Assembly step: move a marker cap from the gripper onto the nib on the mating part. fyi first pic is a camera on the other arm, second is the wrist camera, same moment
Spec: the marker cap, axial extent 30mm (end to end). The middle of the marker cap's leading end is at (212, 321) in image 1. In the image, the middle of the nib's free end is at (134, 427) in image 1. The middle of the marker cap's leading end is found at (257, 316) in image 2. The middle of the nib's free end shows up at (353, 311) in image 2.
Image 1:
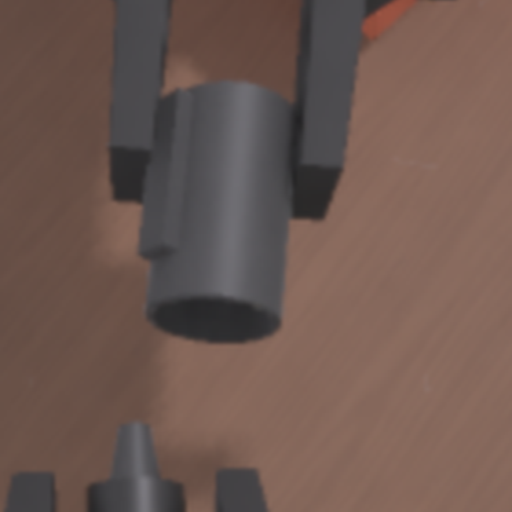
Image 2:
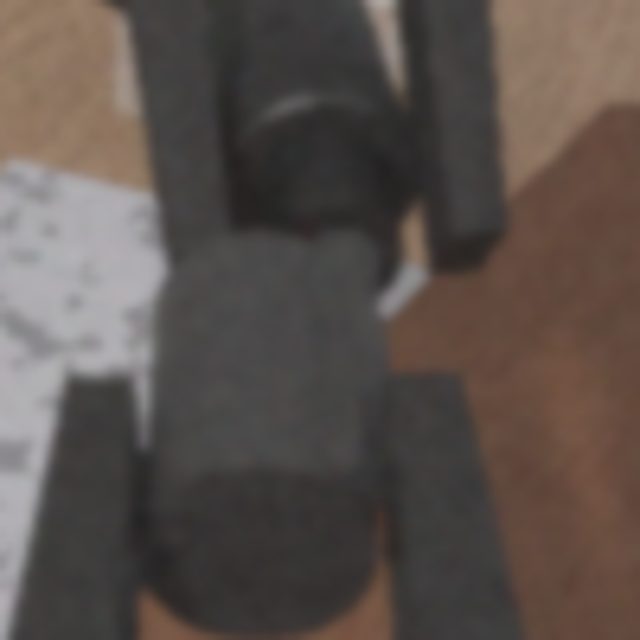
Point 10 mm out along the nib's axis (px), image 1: (133, 357)
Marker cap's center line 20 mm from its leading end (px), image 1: (225, 183)
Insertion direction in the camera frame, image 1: [0.02, 0.97, -0.25]
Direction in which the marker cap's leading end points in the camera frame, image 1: [-0.10, 0.97, -0.24]
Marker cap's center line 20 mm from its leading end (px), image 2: (257, 469)
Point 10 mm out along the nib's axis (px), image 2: (371, 377)
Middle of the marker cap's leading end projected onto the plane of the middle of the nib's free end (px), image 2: (241, 239)
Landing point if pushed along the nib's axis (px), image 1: (215, 407)

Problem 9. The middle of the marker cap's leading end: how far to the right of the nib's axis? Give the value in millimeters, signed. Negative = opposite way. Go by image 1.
10.9

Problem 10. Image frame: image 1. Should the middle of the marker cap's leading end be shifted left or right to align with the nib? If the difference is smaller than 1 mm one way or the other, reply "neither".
Left

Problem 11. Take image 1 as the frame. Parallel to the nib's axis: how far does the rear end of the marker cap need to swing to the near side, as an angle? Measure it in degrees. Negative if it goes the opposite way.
-0.2

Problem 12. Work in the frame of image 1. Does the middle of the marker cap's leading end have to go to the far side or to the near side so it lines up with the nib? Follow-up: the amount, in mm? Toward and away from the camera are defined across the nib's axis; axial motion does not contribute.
8.9 mm to the far side

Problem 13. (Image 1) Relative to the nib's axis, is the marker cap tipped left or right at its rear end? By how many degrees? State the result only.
6.9° right

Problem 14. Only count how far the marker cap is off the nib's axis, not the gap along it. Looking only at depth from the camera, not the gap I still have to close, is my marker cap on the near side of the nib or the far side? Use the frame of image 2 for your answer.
It's on the near side.
